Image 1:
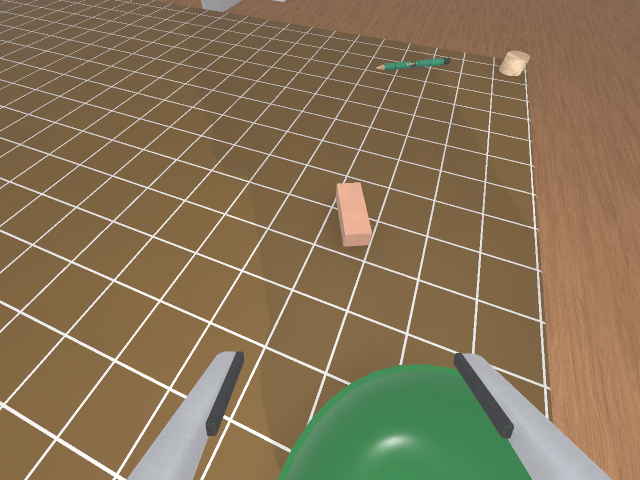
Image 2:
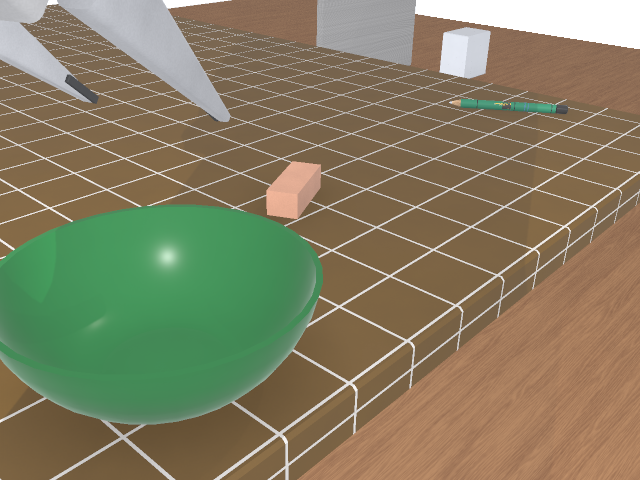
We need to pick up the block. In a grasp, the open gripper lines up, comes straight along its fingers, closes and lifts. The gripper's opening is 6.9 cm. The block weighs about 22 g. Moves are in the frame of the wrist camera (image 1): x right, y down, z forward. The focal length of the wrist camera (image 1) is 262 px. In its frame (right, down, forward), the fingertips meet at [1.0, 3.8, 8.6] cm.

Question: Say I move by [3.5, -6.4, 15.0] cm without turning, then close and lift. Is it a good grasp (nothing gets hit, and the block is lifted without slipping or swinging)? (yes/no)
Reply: yes

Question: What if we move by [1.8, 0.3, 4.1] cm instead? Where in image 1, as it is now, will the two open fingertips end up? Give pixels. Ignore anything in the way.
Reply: [305, 325] and [446, 326]

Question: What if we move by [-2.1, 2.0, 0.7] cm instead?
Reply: [191, 402] and [384, 403]

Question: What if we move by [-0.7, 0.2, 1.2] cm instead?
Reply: [234, 346] and [418, 348]

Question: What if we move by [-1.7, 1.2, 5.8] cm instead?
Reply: [243, 330] and [368, 331]
